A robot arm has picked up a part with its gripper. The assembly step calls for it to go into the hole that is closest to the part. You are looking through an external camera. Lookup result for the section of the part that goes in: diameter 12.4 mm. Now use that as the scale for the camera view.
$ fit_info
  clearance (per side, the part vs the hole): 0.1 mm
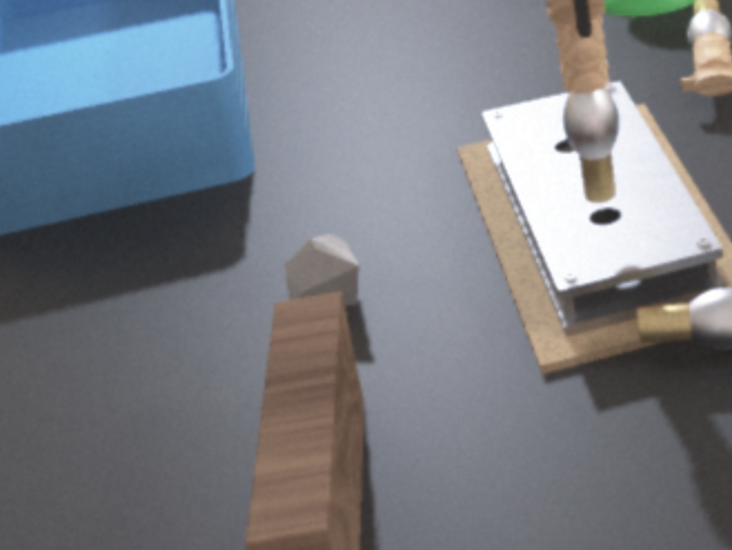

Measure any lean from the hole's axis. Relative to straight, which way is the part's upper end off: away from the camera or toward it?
Its upper end is off away from the camera.
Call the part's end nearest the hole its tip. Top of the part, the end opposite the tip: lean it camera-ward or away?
Camera-ward
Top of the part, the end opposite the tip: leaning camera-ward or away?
Away
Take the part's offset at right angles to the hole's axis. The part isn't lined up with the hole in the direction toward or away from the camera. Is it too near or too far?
Too near
